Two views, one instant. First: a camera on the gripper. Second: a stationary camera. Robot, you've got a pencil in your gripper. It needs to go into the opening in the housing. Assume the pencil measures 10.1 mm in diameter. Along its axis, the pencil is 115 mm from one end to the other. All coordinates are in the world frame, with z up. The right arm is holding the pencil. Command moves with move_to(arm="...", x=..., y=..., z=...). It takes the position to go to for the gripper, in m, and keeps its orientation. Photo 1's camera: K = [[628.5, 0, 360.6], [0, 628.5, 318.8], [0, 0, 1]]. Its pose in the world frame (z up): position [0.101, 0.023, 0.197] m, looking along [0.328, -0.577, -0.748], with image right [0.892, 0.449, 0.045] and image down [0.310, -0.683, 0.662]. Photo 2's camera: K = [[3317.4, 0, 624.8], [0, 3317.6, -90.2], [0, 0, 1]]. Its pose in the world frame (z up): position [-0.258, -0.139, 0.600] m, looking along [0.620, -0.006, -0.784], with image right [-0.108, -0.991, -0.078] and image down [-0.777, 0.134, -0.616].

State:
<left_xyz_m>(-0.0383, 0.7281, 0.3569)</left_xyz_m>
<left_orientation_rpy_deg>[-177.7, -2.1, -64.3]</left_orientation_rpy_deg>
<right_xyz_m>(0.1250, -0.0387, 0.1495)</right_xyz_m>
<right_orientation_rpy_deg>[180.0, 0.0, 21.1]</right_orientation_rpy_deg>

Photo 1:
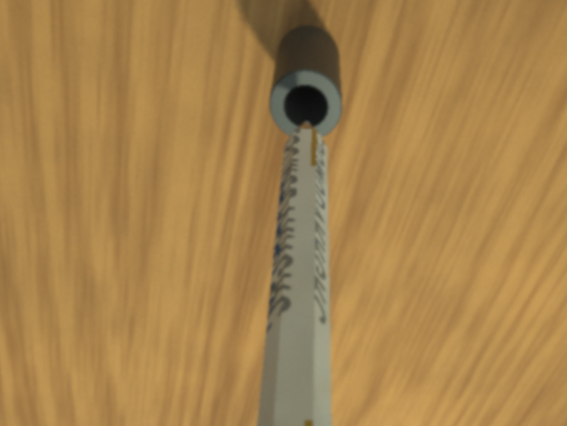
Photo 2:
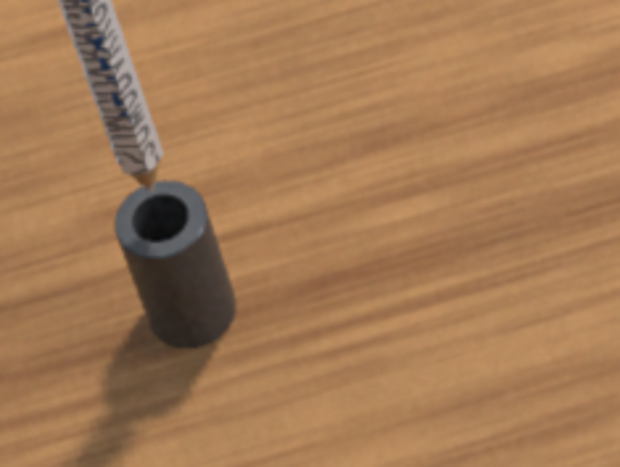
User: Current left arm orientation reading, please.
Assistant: [-177.7, -2.1, -64.3]
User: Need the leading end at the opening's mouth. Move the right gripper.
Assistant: move_to(arm="right", x=0.1246, y=-0.0387, z=0.1397)
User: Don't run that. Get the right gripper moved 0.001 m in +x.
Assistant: move_to(arm="right", x=0.1260, y=-0.0387, z=0.1495)
